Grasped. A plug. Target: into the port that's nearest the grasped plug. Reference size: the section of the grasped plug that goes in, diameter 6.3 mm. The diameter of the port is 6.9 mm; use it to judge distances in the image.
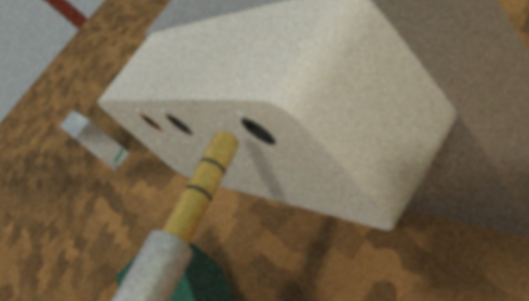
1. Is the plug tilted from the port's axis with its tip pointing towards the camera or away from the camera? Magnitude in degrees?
away, 18 deg
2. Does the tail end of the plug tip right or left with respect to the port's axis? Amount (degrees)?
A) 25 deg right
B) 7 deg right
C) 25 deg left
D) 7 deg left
B
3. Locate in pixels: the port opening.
[258, 131]
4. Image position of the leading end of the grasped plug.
[228, 137]
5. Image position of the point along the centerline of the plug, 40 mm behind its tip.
[149, 284]
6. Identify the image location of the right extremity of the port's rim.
[270, 140]
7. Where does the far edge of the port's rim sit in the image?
[255, 135]
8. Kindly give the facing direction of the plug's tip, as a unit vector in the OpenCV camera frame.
[0.48, -0.78, 0.39]
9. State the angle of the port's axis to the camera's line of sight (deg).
73 deg
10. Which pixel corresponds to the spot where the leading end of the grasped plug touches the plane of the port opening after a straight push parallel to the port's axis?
[241, 118]
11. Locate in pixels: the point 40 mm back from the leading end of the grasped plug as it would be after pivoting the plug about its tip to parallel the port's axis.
[123, 279]
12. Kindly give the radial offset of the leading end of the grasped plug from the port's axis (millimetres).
4.9 mm
